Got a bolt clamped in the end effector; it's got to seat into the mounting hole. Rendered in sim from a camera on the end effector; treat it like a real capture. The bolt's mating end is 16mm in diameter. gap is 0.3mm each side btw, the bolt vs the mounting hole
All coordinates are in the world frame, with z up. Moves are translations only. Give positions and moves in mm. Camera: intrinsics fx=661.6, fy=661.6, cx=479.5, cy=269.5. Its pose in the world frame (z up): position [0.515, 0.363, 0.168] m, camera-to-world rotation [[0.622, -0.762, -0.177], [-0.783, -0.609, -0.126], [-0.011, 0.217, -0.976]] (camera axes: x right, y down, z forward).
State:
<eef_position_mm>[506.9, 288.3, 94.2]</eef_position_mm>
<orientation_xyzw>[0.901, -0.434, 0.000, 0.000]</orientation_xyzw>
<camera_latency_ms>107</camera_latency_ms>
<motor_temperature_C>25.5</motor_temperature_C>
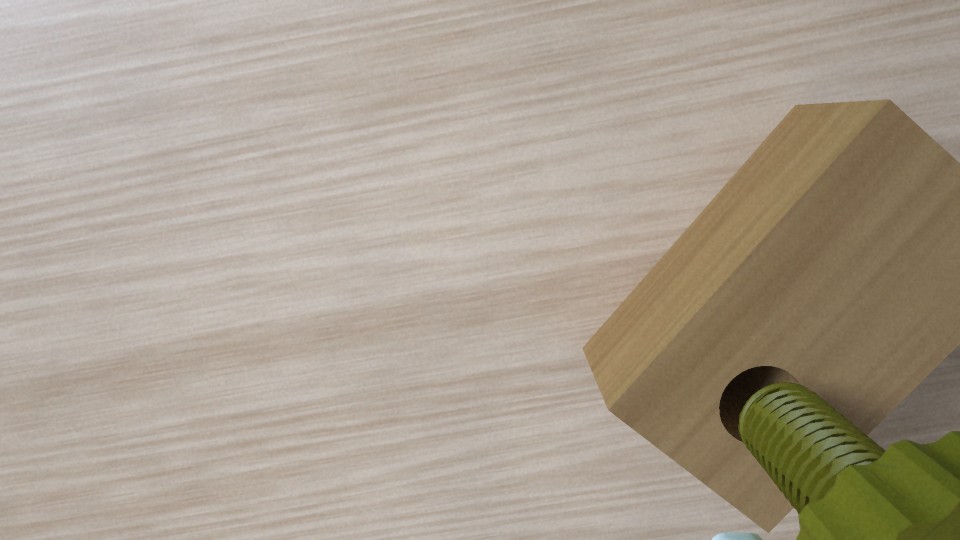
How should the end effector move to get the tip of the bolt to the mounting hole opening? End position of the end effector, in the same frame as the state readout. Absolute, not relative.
[506.3, 287.7, 85.8]
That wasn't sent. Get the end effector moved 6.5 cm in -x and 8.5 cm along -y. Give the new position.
[441.9, 203.3, 94.2]
